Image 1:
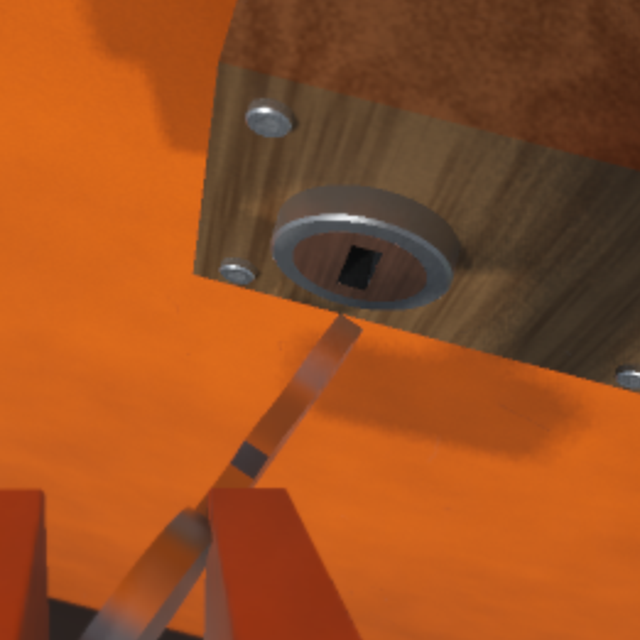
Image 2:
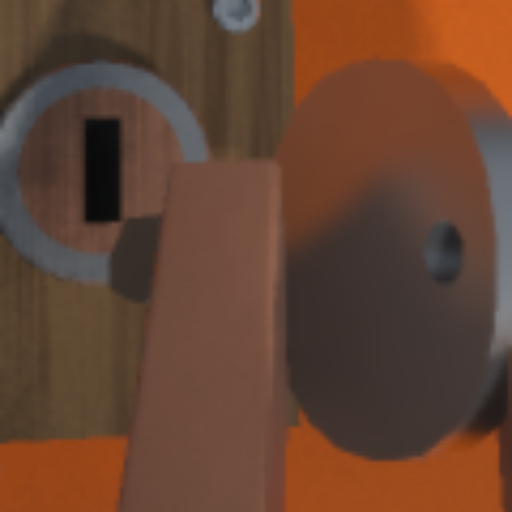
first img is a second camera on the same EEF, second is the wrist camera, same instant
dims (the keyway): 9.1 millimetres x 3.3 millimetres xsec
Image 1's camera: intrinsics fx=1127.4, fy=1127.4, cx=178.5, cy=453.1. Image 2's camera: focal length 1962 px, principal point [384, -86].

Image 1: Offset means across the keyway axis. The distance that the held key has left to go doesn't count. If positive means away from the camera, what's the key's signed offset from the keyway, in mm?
-8.5 mm
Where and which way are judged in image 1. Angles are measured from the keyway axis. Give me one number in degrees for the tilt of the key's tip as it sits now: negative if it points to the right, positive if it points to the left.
-20°
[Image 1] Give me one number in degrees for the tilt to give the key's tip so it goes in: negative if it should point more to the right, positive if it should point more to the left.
+20°
